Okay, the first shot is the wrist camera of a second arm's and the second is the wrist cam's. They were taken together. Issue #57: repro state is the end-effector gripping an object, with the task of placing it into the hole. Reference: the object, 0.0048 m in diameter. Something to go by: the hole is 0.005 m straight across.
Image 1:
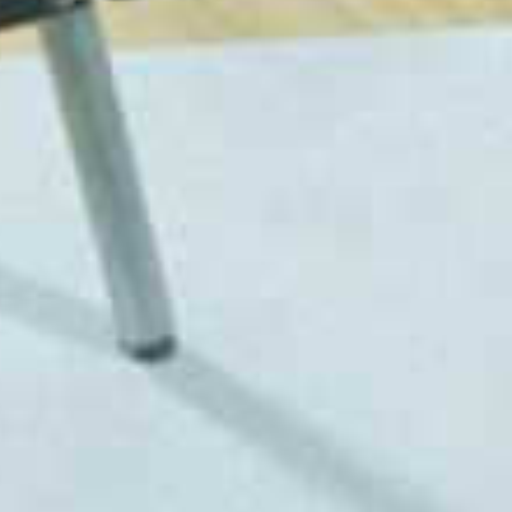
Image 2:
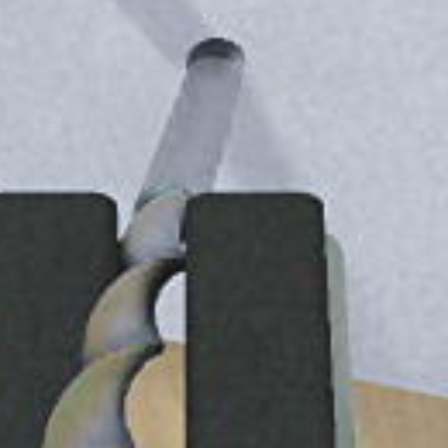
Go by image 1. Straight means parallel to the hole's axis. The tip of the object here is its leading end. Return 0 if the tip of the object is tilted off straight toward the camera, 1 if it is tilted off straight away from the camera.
0
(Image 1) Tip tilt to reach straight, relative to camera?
15° away from the camera.
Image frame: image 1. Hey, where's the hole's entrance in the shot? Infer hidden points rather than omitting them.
(148, 342)
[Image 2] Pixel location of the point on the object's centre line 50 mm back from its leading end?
(120, 354)
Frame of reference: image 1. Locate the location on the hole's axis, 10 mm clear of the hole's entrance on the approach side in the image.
(151, 249)
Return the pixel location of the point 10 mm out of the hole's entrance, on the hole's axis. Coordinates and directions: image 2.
(217, 140)
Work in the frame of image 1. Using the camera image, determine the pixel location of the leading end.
(149, 333)
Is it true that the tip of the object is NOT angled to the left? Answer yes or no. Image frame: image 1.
yes
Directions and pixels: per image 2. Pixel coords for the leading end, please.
(213, 82)
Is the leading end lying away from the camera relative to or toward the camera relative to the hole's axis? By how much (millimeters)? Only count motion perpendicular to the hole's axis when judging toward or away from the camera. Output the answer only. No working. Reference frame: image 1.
Toward, 0.8 mm
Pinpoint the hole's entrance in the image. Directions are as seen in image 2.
(216, 62)
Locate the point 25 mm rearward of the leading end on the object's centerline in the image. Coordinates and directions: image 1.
(75, 50)
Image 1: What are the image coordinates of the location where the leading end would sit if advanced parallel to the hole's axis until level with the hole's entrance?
(149, 349)
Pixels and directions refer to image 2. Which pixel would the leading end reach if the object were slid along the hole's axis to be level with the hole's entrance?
(213, 70)
